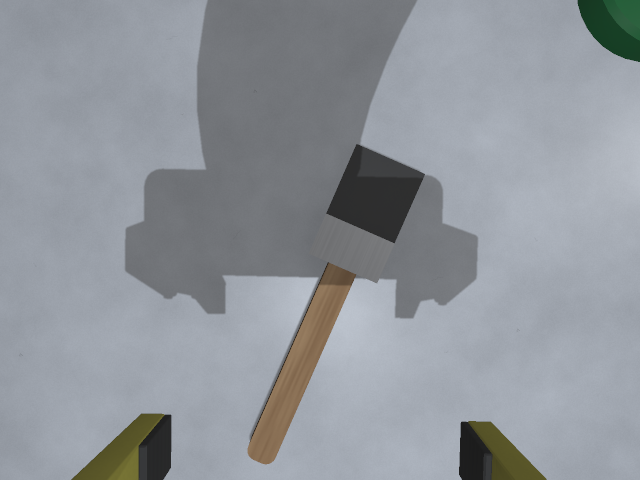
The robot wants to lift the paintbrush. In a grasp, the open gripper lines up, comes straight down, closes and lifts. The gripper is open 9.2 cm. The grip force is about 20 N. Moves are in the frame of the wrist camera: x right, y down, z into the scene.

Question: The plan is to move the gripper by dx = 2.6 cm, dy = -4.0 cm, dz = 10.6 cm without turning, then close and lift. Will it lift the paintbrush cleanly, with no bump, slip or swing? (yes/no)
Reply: yes

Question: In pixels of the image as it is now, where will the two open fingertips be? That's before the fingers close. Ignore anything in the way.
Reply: (284, 279) and (436, 282)
